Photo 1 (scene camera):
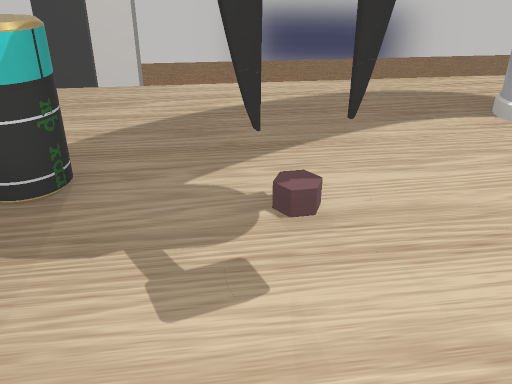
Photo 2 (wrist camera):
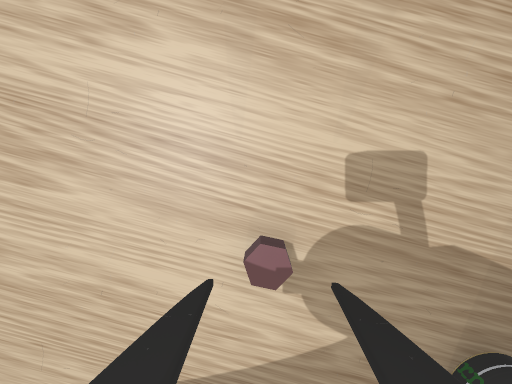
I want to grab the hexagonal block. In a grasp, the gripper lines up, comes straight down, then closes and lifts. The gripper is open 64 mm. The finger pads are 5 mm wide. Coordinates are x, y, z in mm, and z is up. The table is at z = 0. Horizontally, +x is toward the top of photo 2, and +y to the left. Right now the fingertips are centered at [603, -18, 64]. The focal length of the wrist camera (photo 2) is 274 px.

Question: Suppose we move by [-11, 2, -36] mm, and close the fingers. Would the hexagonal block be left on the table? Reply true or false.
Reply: true

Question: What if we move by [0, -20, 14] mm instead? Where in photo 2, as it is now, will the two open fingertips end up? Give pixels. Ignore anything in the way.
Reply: [248, 295] and [379, 299]
